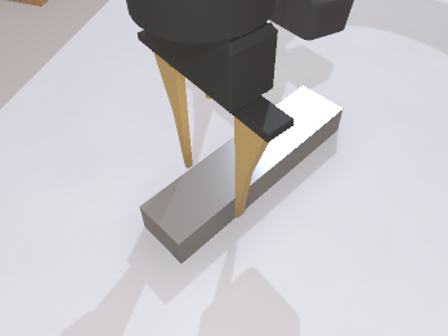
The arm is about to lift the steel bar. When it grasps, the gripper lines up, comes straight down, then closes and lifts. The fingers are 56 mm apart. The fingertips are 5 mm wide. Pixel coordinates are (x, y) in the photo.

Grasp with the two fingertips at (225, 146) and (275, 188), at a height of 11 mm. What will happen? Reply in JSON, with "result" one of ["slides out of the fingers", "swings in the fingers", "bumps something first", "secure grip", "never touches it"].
{"result": "secure grip"}
